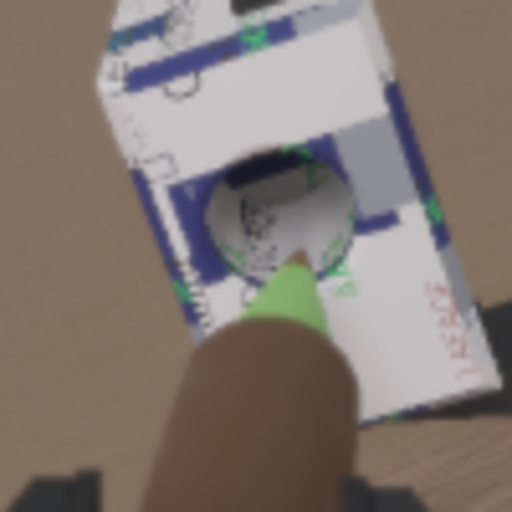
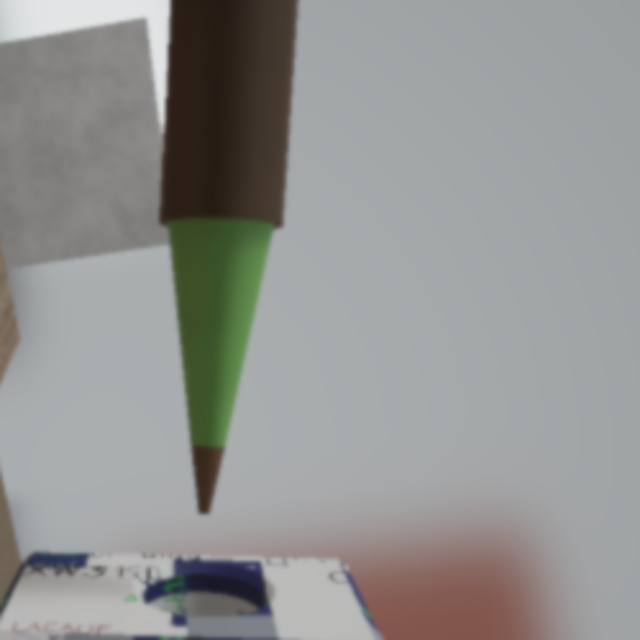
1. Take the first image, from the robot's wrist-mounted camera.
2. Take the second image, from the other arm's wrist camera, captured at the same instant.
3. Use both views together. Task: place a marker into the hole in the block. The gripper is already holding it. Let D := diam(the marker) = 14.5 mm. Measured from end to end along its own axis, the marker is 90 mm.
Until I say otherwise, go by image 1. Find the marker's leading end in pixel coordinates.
(300, 255)

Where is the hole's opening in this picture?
(282, 225)

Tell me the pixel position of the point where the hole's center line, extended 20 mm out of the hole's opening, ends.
(288, 293)

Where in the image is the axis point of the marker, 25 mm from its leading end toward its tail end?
(280, 352)

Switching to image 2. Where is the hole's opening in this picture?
(203, 587)

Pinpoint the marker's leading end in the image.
(204, 513)

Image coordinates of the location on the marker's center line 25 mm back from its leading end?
(215, 307)

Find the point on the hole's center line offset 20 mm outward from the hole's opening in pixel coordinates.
(206, 434)

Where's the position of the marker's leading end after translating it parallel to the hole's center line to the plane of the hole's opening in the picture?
(202, 592)

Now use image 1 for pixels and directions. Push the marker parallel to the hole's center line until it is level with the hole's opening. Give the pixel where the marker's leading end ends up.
(296, 222)

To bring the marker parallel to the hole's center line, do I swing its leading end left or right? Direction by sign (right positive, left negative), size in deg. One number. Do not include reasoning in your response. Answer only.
-6

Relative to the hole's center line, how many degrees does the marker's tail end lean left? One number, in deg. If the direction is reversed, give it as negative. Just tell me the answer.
6

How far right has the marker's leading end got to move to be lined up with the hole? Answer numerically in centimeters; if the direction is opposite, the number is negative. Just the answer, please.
-0.15

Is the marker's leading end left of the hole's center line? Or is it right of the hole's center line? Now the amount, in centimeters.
right, 0.15 cm

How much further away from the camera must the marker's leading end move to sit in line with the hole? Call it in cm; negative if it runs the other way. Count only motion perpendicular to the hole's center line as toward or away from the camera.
0.02

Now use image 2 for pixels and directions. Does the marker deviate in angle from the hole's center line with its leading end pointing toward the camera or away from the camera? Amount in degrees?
toward, 6 degrees

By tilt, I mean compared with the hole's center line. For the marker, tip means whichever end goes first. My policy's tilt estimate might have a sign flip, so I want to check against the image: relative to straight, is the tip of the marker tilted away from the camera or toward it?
The tip is tilted toward the camera.

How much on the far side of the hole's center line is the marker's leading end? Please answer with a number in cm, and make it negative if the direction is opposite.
-0.16

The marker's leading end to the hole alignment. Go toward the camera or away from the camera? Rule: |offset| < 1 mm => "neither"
away
